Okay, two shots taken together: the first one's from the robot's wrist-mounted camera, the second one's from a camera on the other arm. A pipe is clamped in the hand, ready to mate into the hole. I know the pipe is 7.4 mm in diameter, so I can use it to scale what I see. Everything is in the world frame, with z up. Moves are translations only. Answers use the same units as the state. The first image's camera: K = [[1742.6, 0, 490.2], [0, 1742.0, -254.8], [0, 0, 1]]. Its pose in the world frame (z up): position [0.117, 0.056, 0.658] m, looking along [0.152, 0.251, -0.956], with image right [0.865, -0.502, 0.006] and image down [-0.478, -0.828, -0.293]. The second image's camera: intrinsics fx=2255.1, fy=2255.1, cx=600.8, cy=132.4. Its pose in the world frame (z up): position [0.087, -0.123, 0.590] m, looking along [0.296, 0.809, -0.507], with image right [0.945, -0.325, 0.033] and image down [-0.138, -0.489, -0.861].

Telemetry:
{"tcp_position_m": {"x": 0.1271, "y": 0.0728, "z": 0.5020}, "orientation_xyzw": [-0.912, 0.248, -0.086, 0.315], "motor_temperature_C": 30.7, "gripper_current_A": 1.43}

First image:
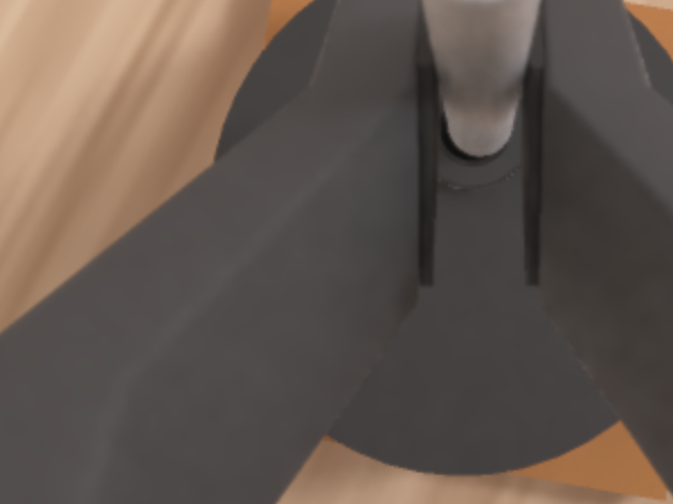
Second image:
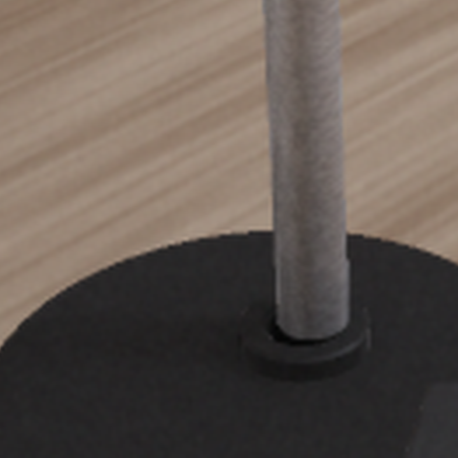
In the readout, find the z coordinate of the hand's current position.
0.5020 m
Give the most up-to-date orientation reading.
[-0.912, 0.248, -0.086, 0.315]
